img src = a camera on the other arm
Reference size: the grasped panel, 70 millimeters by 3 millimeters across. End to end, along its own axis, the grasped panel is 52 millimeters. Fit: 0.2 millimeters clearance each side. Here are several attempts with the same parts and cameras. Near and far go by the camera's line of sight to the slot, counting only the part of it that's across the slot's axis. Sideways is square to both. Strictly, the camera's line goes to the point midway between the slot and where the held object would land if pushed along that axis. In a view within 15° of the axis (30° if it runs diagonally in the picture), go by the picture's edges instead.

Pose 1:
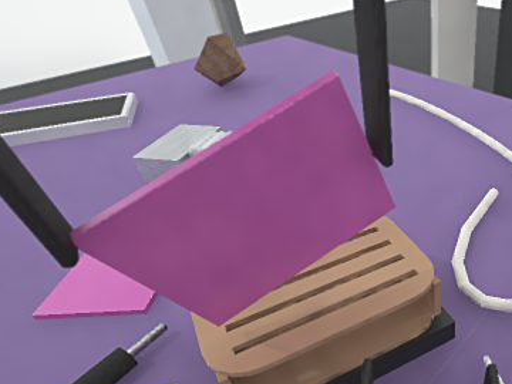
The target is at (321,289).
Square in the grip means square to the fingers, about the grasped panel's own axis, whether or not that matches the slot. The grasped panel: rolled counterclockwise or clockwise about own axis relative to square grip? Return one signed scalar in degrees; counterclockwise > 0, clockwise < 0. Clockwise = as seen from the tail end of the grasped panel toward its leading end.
2

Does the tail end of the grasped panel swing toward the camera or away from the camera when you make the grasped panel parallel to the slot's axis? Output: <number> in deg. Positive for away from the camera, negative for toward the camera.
14

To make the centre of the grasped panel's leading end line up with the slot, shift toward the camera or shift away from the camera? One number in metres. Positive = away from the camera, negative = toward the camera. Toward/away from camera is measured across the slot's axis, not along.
0.005

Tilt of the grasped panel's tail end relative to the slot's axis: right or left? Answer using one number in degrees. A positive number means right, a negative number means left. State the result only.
-16
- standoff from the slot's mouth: 0.019 m

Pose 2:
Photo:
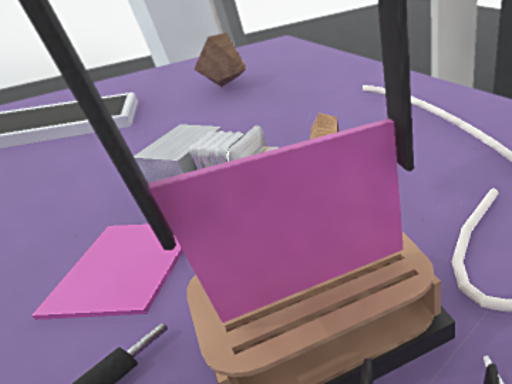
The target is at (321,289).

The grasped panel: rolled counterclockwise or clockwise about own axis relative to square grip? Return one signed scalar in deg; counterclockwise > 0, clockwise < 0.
0

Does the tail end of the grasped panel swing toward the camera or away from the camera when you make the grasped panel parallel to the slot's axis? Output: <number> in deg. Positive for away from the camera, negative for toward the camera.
0

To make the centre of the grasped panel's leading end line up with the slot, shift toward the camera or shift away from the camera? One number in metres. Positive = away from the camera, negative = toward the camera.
0.000

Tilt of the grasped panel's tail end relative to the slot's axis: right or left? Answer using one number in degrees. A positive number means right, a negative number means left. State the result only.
0
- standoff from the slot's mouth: 0.004 m

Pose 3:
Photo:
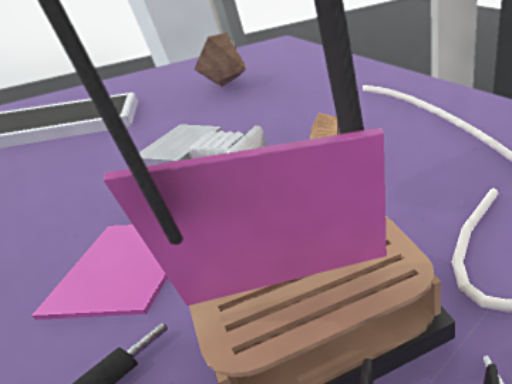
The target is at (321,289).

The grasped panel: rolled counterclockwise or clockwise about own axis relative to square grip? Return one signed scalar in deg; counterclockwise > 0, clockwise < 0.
-16

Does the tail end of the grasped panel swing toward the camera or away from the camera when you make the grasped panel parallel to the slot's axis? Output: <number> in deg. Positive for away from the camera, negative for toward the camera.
9

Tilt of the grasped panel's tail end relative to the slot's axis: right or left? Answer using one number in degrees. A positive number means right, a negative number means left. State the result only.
1
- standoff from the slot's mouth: 0.009 m

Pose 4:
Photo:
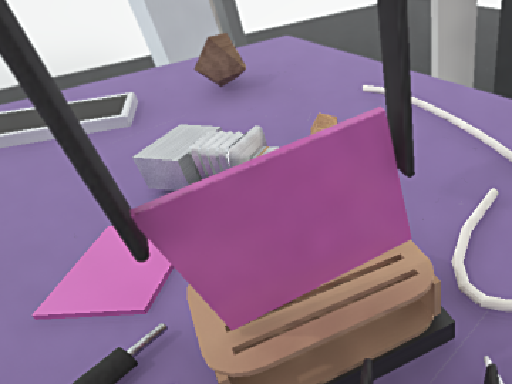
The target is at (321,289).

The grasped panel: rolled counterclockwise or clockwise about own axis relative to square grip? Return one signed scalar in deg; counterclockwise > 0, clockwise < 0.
0

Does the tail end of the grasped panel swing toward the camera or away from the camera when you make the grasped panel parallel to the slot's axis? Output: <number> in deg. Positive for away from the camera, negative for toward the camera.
5

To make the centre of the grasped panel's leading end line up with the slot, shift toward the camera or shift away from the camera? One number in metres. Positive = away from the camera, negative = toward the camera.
0.004

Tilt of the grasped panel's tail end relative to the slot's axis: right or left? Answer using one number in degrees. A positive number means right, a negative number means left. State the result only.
-8
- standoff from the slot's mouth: 0.008 m

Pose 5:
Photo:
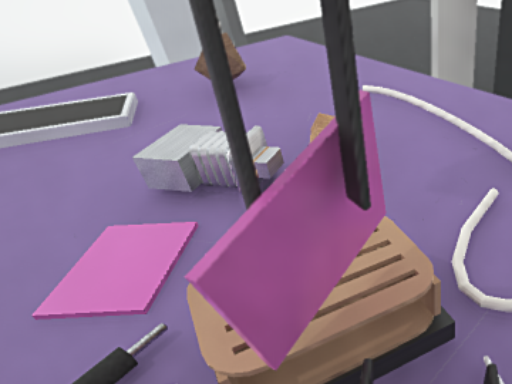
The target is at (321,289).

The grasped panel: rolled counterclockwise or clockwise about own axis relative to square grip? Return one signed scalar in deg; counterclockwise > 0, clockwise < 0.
34

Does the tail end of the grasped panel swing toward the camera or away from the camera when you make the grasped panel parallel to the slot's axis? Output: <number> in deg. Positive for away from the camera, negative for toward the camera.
14

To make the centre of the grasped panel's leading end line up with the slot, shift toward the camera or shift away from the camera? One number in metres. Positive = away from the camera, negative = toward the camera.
0.008

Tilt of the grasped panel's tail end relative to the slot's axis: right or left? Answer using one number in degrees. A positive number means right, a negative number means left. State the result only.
-4
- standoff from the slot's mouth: 0.010 m

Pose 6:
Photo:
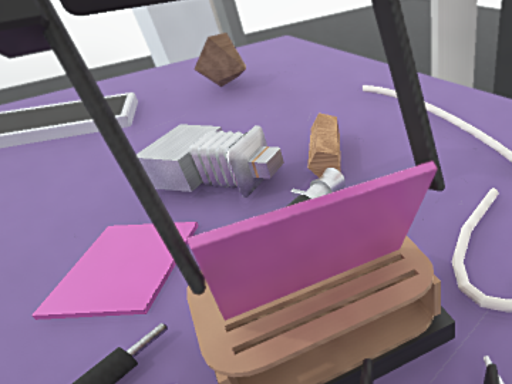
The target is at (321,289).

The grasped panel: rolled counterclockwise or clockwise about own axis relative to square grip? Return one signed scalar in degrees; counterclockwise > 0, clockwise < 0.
-1

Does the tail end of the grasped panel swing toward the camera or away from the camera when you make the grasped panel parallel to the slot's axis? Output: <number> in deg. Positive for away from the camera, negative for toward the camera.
26

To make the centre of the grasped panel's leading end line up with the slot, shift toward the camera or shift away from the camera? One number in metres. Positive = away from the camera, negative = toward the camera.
-0.003

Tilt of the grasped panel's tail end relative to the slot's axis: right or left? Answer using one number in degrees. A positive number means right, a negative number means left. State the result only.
9
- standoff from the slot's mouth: 0.003 m

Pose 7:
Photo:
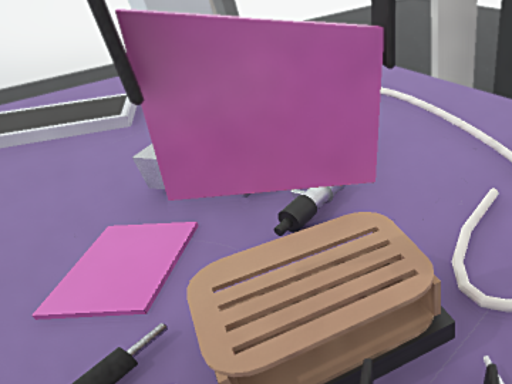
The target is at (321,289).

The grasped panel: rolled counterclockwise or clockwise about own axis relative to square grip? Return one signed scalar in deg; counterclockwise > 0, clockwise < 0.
-7

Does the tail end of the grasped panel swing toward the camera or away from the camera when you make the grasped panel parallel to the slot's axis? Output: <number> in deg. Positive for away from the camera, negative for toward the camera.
-2

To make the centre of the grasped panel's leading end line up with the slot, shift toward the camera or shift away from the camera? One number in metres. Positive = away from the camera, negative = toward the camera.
-0.021

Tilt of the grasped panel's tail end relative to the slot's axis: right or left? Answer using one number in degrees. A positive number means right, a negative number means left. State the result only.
10
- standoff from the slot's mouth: 0.033 m

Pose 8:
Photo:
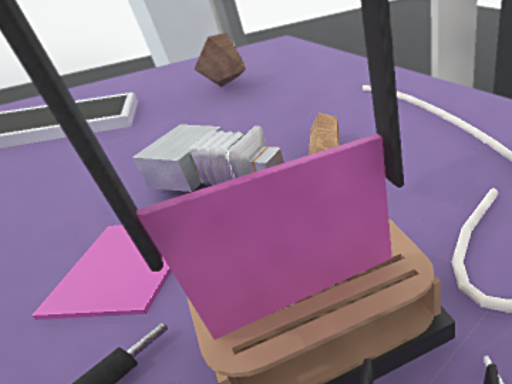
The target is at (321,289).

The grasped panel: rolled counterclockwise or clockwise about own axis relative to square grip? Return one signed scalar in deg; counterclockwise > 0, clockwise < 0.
2

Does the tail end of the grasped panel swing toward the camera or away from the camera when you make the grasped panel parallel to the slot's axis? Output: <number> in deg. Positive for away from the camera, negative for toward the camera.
3

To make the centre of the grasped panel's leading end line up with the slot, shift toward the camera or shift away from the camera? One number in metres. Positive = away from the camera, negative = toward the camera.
0.001

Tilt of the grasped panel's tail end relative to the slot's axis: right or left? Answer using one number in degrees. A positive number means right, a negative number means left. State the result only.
0
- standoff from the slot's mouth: 0.000 m
